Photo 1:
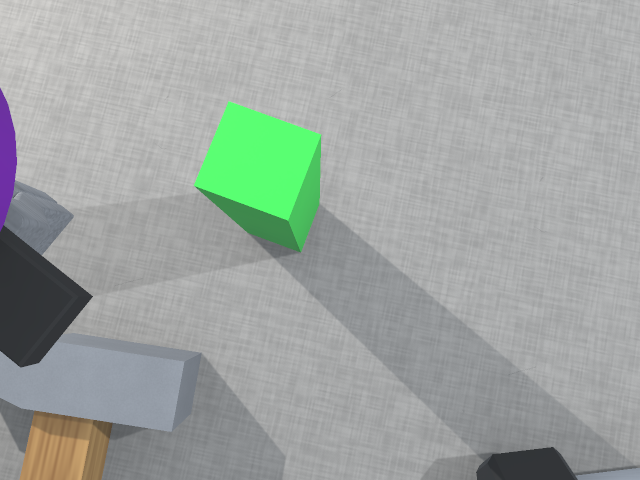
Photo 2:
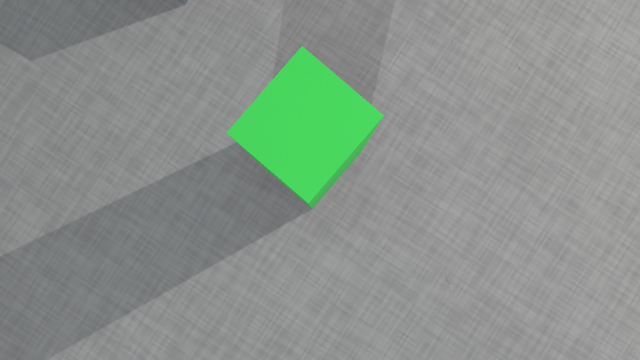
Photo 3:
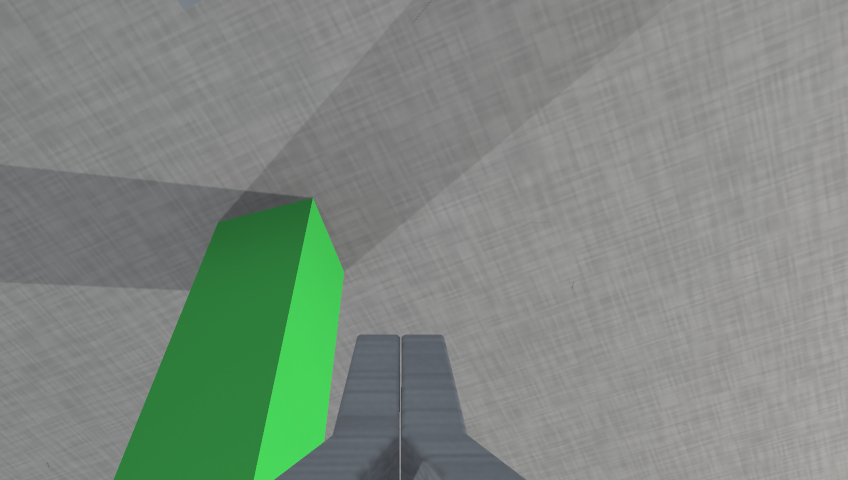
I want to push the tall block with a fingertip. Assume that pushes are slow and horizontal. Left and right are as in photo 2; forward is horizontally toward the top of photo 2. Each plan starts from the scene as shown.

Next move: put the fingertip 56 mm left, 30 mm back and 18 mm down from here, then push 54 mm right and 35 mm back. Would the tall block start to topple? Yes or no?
Yes

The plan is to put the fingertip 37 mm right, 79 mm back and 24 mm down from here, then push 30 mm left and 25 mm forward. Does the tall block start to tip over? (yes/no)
yes

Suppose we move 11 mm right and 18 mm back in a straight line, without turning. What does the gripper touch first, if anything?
Nothing

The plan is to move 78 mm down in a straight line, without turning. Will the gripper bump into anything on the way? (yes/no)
no

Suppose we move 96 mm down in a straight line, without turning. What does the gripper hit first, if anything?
Nothing
